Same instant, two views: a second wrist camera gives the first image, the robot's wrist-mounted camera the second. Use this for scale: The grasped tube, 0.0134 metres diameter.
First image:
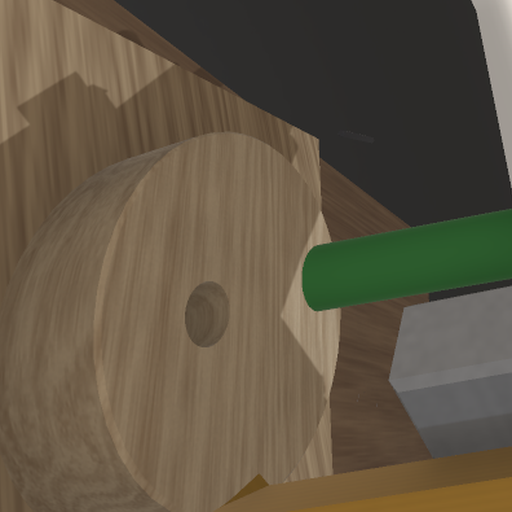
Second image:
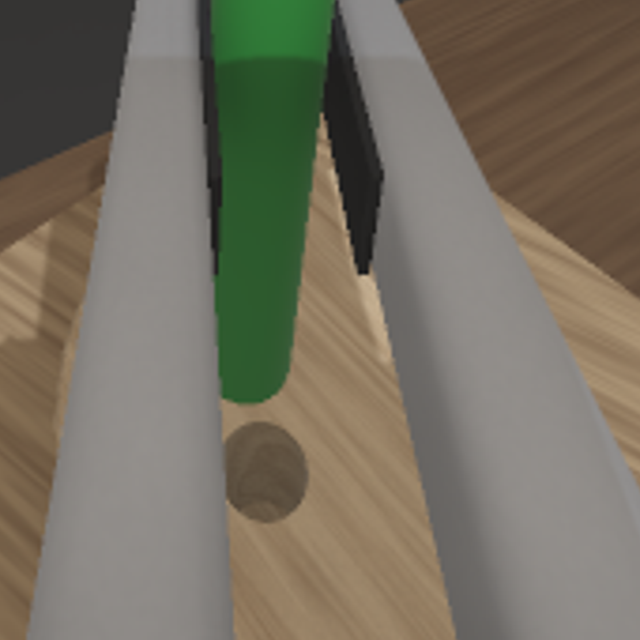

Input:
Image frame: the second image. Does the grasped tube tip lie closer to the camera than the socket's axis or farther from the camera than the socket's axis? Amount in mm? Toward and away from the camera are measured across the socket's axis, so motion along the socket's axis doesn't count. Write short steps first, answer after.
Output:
The second image: tip at (243, 352), socket at (263, 469)
The first image: tip at (319, 277), socket at (208, 313)
Let g be the gap along the axis, d the offset away from the second image's camera, and s the offset to the right in the second image
s ≈ -2.5 mm
In the second image it looks 12.7 mm out along the axis: 0.48 g + 0.88 d + 0.01 s = 12.7
In the first image it looks 21.0 mm out along the axis: 0.77 g + 0.5 d + 0.39 s = 21.0
Solving: g = 29.7 mm, d = -1.7 mm
Final answer: 1.7 mm closer

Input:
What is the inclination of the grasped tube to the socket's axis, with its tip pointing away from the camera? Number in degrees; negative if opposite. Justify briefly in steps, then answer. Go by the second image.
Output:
Tip at (243, 352)
50 mm back along its center line: (264, 95)
If it were straight, that would be at (234, 74)
The difference has a component of 19.3 px closer to the camera
At about 6.21 px/mm, that's 19.3 / 6.21 = 3.1 mm
Its tail end leans asin(3.1 / 50) = 4° that way, so its tip points farther from the camera
Final answer: 4
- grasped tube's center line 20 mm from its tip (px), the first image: (405, 262)
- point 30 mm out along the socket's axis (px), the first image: (328, 279)
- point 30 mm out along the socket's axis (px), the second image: (260, 338)
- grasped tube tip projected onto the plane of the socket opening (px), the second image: (247, 482)
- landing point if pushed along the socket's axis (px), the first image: (198, 312)

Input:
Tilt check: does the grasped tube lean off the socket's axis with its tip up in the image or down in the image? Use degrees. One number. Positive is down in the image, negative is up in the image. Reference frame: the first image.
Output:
-5

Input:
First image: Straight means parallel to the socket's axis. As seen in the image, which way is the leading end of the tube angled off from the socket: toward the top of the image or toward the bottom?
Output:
top
